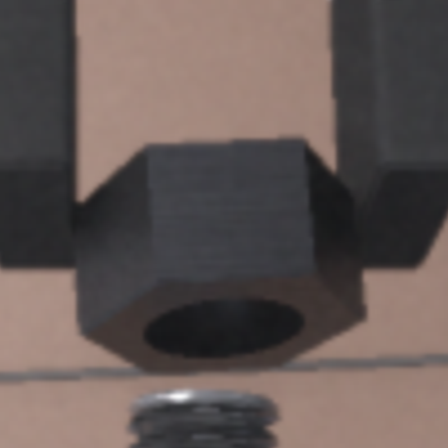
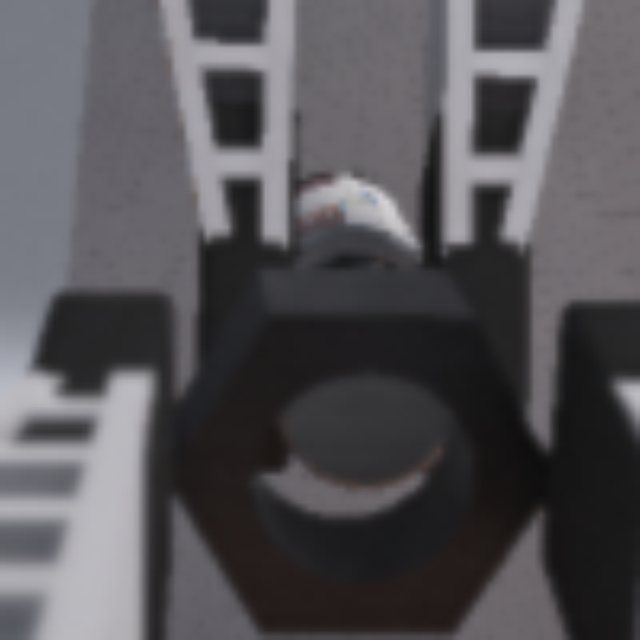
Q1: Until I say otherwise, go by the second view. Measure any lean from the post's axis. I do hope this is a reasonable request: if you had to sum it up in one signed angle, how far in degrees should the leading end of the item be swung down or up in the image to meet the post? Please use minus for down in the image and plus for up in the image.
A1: -8°

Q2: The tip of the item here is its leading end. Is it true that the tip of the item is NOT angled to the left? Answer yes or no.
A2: no

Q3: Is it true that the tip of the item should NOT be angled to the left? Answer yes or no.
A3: yes

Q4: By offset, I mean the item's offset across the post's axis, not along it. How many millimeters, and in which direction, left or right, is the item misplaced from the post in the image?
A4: 1.5 mm, left

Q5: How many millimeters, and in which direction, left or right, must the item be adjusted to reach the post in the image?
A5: 1.5 mm, right
